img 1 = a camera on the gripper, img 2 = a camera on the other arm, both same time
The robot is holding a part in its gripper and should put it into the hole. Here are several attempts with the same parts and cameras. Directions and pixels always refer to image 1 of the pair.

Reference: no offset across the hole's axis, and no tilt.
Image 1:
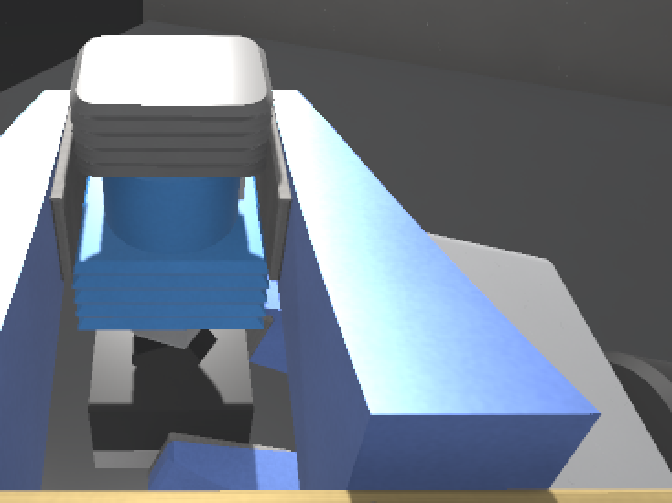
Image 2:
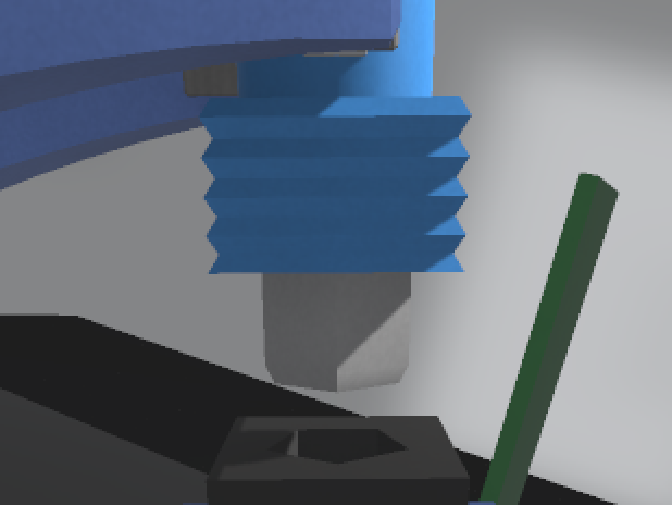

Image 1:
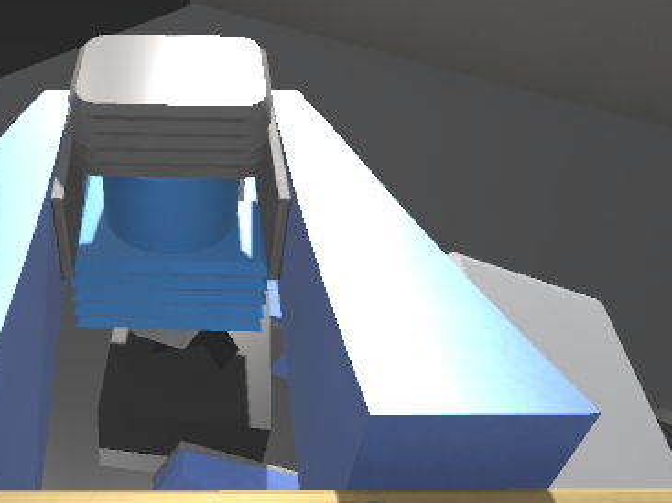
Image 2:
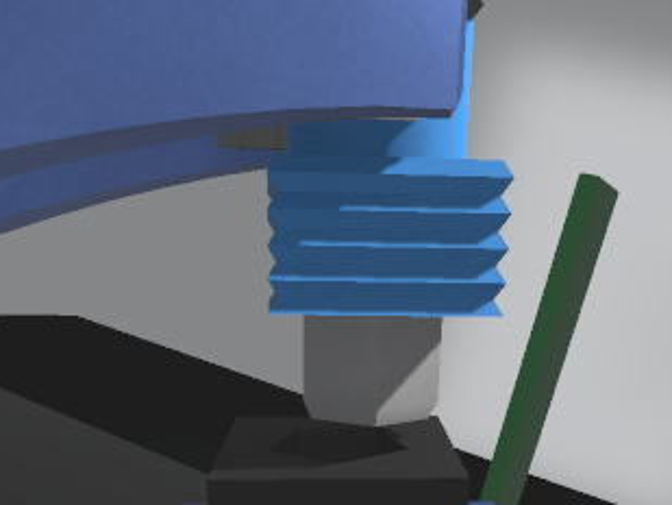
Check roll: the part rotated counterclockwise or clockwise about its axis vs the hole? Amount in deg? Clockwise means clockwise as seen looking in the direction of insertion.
counterclockwise, 4°

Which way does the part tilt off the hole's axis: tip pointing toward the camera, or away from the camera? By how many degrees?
toward, 1°

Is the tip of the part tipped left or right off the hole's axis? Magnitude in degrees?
right, 3°

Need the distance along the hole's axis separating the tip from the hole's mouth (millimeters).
2.9 mm

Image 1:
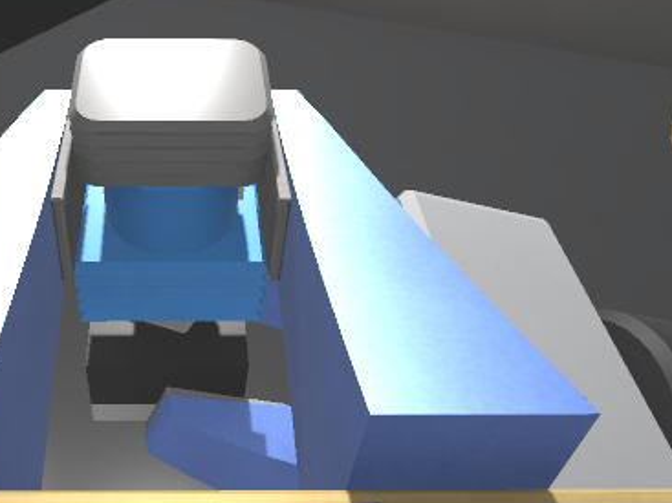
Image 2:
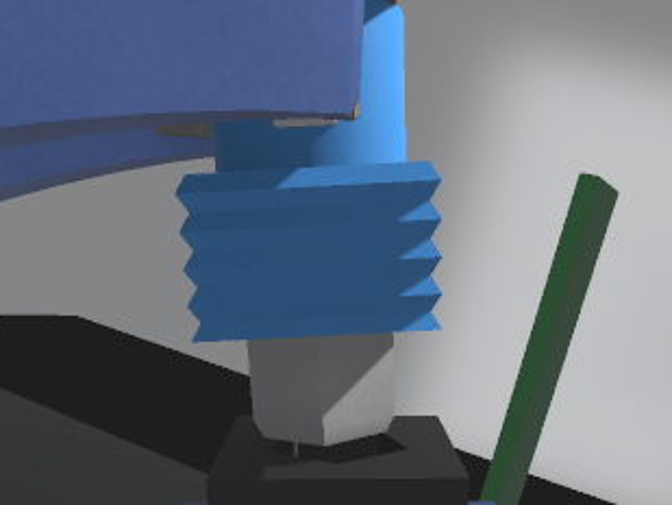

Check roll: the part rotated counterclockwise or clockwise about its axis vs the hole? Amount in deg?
0°

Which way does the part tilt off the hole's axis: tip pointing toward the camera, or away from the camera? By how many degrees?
away, 2°

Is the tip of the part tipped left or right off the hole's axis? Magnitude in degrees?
0°

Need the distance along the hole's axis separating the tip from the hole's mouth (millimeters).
2.2 mm

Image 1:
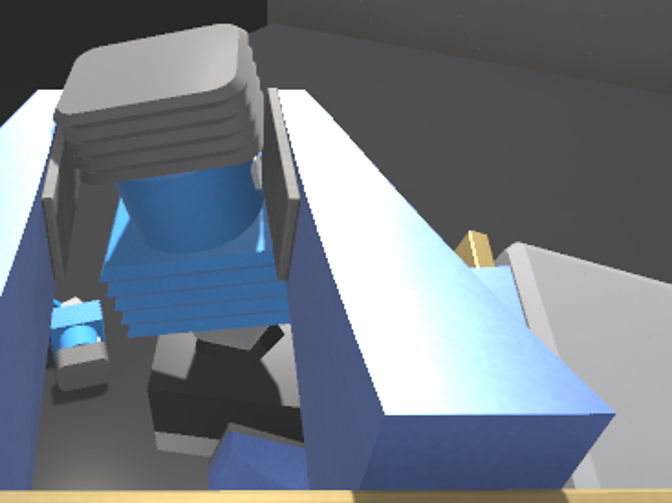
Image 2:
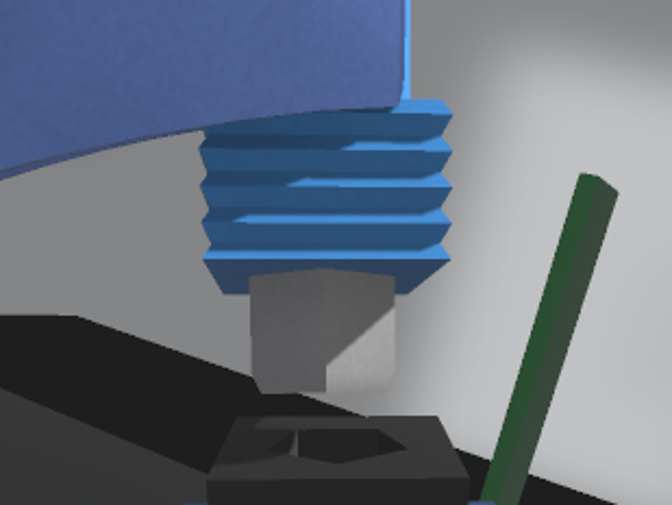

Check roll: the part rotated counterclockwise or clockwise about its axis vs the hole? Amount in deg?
counterclockwise, 4°

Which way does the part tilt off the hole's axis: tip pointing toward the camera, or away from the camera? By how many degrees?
toward, 1°

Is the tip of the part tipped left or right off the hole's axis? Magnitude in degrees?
right, 11°

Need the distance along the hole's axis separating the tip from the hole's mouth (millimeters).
7.3 mm

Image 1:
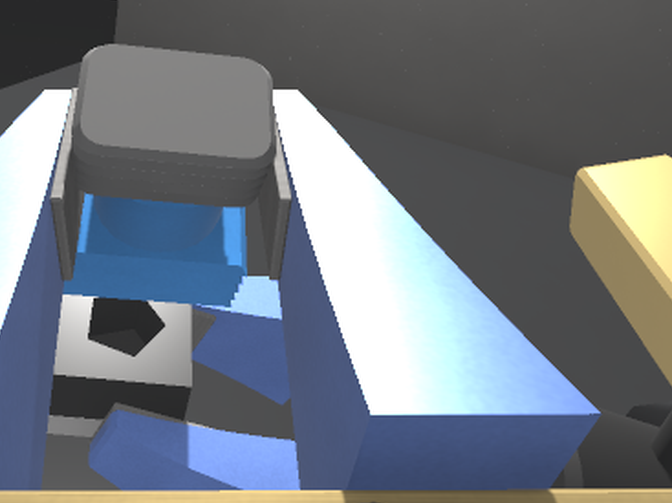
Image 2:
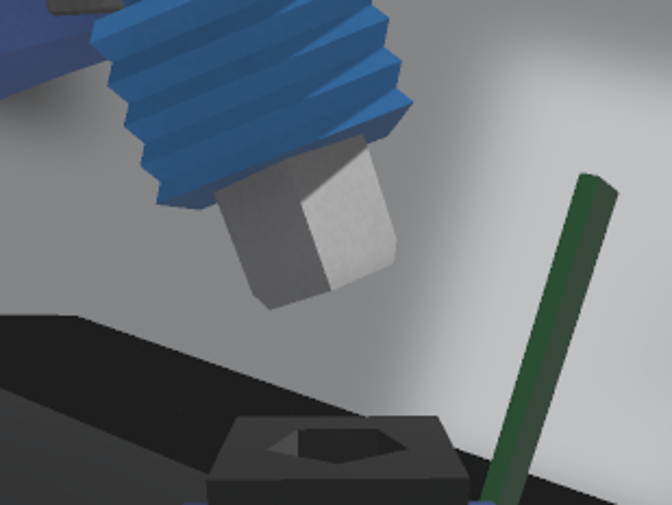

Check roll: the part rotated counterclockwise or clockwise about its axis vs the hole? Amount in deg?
counterclockwise, 1°

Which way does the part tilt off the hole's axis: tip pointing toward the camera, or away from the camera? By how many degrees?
away, 19°

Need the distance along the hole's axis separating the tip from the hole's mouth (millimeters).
21.7 mm

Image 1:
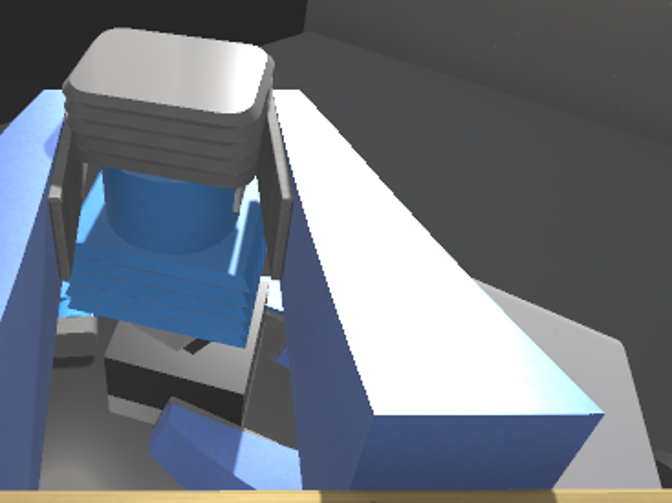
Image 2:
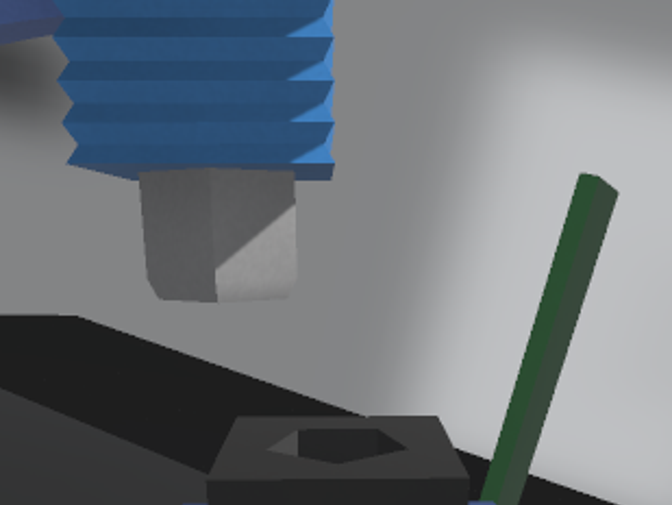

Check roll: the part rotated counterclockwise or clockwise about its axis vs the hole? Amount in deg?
counterclockwise, 1°

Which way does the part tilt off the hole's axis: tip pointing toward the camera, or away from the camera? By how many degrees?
0°

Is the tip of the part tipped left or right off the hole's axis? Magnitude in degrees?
right, 1°

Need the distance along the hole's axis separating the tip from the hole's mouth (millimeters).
20.1 mm
